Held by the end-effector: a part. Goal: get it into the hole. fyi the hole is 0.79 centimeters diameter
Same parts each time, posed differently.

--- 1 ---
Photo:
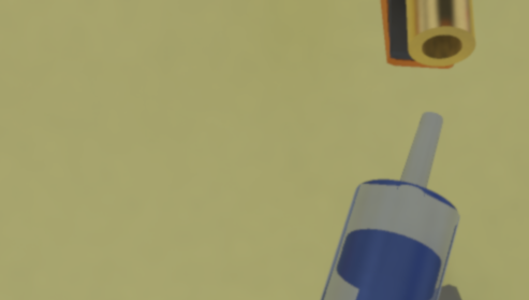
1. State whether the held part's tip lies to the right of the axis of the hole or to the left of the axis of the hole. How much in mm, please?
2.5 mm left
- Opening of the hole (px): (441, 47)

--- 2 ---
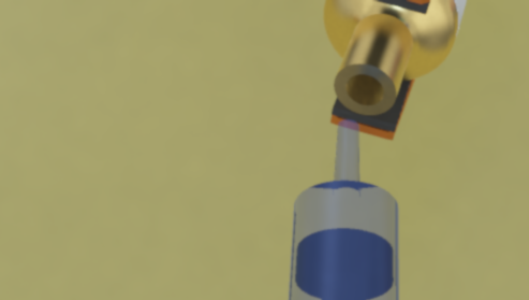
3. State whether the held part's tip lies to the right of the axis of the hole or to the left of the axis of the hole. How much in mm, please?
0.6 mm left
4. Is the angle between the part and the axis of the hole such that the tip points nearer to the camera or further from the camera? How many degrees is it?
8° nearer
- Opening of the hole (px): (364, 90)

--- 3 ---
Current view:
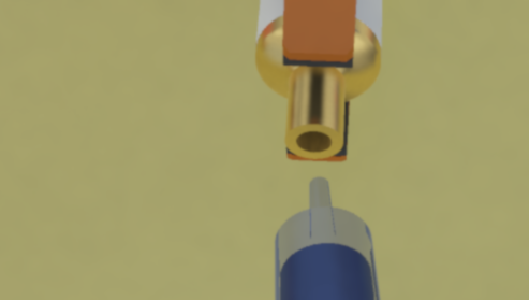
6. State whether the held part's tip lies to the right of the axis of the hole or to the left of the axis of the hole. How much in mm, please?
1.6 mm right
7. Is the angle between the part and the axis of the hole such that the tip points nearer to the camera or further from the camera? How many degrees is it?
18° further
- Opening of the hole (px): (314, 141)

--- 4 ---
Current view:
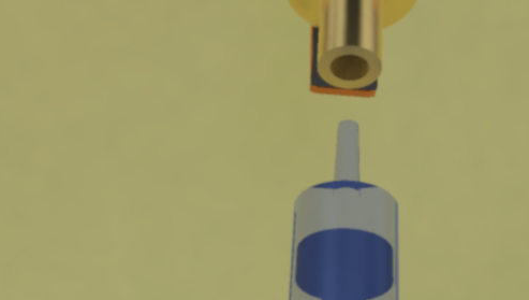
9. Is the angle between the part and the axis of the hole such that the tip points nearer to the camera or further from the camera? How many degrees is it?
0°
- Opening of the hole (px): (349, 67)

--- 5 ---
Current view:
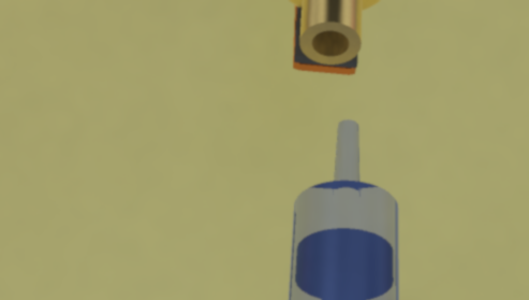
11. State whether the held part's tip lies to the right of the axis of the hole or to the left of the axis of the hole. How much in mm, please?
4.2 mm right
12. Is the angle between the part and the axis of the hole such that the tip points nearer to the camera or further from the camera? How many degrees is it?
0°
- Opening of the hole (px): (330, 43)
